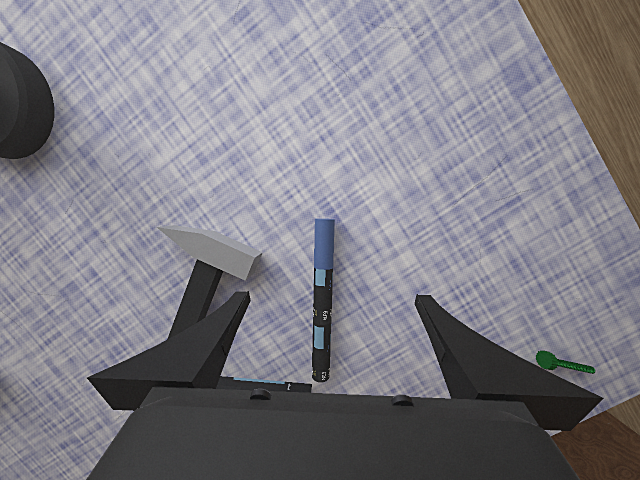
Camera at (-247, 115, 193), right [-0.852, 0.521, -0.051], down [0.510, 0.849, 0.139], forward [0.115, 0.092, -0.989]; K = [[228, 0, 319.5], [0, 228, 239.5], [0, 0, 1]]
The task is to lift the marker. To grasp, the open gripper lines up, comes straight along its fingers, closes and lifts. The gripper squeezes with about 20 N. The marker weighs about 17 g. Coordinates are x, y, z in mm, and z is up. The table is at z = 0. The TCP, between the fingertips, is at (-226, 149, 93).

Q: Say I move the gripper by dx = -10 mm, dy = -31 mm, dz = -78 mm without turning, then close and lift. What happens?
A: It slips out of the fingers as they lift.

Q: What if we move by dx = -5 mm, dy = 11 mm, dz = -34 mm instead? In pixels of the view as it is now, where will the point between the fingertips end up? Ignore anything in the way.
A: (347, 287)

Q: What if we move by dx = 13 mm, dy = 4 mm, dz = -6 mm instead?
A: (313, 311)

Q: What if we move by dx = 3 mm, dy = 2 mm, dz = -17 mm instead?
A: (328, 290)

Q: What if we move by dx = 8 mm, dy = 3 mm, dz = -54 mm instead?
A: (323, 277)

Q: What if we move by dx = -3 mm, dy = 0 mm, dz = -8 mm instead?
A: (336, 288)

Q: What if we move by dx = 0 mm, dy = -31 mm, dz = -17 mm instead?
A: (300, 234)

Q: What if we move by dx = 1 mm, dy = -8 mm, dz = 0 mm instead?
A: (320, 284)
